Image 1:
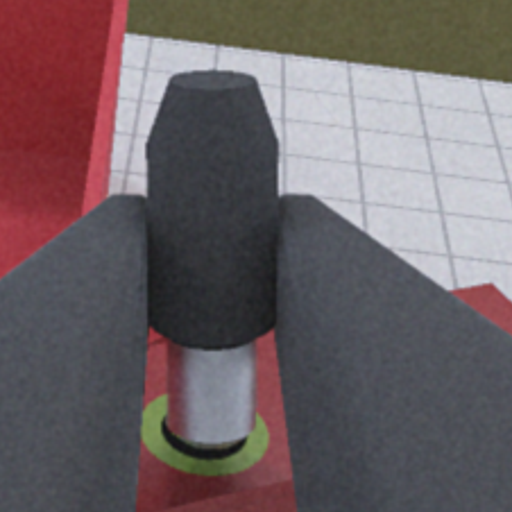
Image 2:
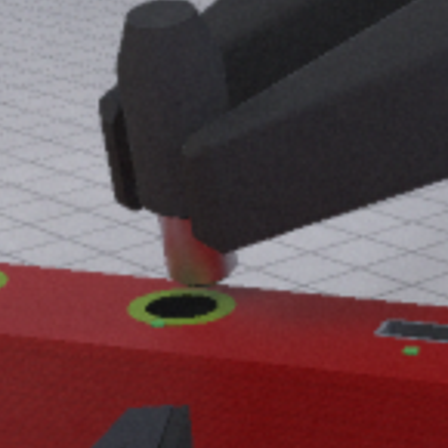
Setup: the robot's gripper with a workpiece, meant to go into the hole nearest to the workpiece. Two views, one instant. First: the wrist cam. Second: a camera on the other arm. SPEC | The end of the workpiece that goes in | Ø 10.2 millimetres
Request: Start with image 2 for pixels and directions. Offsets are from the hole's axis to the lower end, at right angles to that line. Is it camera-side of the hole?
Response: No.
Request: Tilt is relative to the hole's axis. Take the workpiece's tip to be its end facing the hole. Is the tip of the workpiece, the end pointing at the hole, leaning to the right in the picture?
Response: Yes
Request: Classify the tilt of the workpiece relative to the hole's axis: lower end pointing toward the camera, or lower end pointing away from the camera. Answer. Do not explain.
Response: Away
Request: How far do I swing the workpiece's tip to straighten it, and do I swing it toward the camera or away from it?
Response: 14°, toward the camera
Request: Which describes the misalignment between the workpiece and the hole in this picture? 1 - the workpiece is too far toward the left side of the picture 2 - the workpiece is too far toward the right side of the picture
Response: 2
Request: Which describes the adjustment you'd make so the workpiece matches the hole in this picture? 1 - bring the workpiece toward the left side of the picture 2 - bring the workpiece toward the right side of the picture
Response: 1
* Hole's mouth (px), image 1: x=204, y=430
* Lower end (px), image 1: x=211, y=434
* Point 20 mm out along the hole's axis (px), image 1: x=226, y=292
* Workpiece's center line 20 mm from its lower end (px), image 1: x=212, y=268
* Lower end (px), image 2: x=203, y=274
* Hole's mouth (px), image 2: x=181, y=306
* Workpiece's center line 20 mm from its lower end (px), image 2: x=183, y=152
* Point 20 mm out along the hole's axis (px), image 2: x=175, y=170
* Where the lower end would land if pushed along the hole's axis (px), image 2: x=204, y=297
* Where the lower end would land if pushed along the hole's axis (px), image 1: x=207, y=457
